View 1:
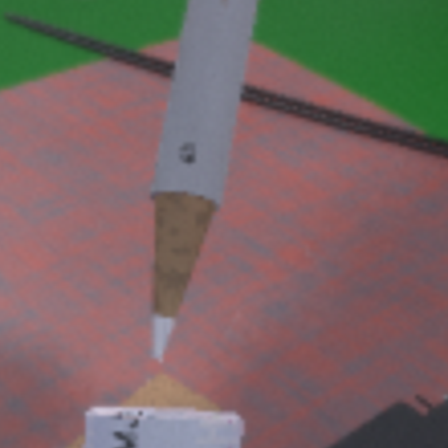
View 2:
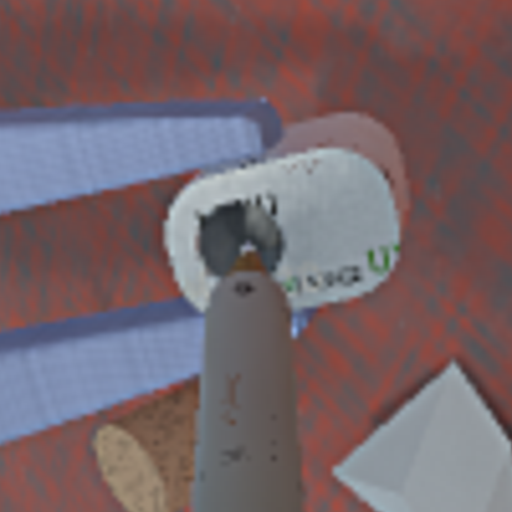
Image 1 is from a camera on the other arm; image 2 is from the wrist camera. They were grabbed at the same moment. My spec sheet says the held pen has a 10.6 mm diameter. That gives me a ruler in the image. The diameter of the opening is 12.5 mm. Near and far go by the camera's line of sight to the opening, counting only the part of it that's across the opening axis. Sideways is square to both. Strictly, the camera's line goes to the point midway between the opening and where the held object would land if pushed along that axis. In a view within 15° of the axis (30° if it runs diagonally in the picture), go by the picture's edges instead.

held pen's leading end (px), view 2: (248, 247)
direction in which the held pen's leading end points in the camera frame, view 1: [-0.16, 0.98, -0.14]
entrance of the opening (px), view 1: (161, 415)
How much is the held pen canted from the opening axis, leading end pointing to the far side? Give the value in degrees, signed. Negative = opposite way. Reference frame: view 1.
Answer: -6
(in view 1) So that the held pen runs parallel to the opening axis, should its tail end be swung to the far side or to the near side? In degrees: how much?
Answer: 6° to the near side
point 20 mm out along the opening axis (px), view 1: (169, 272)
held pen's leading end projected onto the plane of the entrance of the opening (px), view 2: (255, 233)
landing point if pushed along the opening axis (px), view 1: (154, 413)
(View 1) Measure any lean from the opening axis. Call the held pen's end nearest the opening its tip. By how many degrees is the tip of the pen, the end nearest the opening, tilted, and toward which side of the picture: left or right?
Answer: 7° to the left
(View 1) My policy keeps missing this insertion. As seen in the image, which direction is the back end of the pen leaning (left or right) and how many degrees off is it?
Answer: Right, 7 degrees
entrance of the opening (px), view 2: (240, 245)
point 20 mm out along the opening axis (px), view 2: (218, 283)
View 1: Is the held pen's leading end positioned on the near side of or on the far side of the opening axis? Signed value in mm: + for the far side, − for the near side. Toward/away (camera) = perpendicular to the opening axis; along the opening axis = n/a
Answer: 3
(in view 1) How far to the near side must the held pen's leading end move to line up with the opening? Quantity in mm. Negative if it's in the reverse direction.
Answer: 3
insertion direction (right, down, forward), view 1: [-0.05, 1.00, -0.02]
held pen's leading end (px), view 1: (157, 358)
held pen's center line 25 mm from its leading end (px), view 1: (187, 191)
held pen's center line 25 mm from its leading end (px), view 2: (248, 316)
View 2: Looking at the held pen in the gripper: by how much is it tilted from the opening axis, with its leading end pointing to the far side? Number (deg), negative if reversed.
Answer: 0
